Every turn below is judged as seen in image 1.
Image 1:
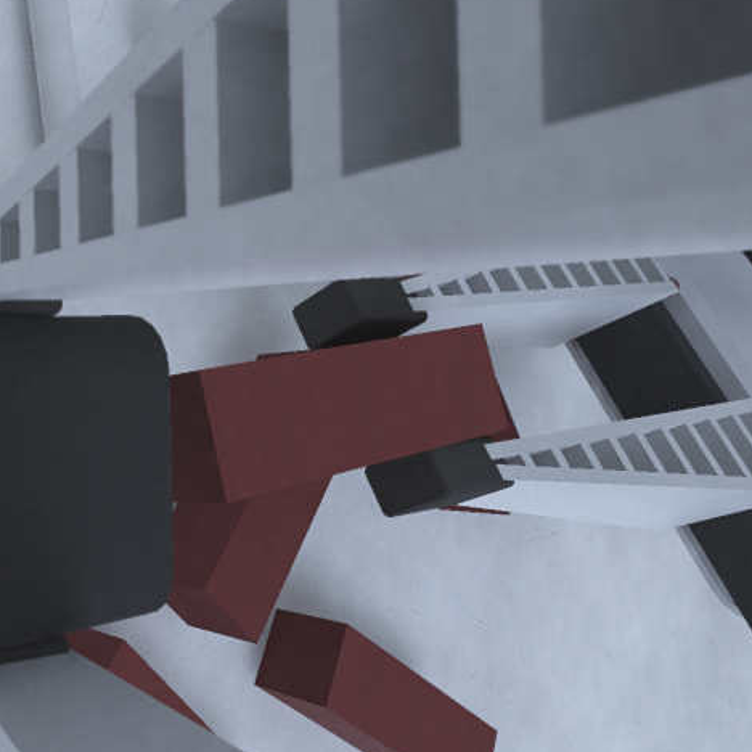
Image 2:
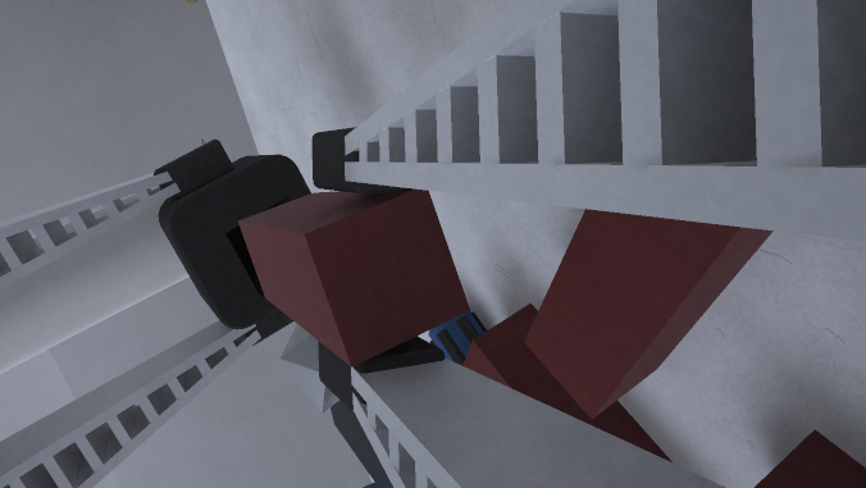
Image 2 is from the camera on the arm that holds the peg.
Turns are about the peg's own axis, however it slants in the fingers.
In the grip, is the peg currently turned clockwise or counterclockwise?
clockwise

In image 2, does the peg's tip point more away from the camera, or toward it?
away
